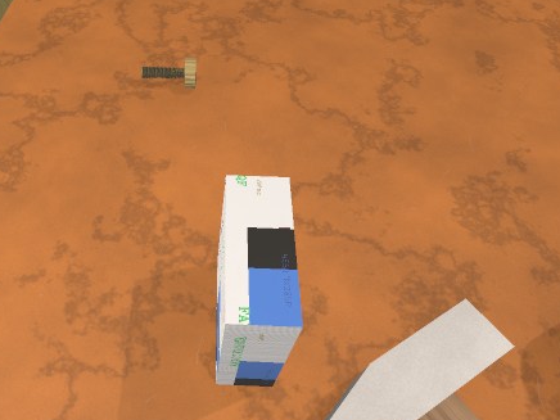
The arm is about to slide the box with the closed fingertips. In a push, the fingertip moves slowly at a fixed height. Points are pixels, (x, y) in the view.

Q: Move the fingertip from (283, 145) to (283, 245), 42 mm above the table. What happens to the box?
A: It slides, and turns clockwise by about 5° (seen from above).
